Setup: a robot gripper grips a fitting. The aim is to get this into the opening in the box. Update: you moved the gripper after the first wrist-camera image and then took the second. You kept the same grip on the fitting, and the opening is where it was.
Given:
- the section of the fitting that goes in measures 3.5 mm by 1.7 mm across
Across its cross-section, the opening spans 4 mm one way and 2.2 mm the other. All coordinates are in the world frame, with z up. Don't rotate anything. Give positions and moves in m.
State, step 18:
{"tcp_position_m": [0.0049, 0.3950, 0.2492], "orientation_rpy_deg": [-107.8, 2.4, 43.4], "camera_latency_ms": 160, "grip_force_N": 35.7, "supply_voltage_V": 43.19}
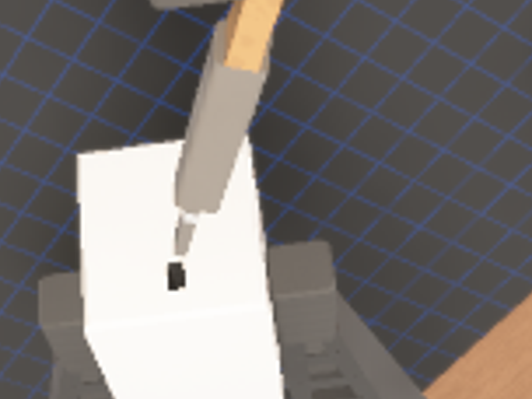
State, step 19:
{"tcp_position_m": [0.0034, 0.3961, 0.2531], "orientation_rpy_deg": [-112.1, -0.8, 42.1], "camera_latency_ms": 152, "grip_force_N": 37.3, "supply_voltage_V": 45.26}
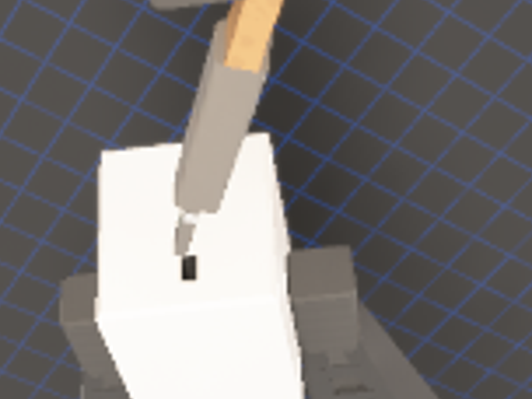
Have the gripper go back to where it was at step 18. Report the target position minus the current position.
[0.0015, -0.0011, -0.0039]
